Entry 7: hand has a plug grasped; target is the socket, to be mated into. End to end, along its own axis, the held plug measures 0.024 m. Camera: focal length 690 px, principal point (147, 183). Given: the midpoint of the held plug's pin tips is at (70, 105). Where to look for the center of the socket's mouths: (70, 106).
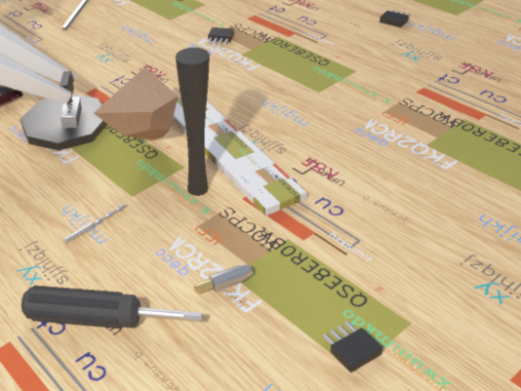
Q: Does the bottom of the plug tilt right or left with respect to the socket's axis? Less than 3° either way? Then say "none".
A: none

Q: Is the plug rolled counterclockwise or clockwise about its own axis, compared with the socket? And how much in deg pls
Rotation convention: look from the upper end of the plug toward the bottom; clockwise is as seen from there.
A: 0°

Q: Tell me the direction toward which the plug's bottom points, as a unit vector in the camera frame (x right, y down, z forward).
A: [0.08, 0.77, 0.63]

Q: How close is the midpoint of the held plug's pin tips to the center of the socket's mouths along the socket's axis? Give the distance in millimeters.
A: 1.5 mm

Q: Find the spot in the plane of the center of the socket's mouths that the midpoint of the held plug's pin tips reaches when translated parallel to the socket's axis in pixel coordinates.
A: (70, 106)

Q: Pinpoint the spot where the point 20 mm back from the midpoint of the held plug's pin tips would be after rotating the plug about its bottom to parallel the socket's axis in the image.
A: (66, 83)

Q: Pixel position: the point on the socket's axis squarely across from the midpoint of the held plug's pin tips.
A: (70, 104)
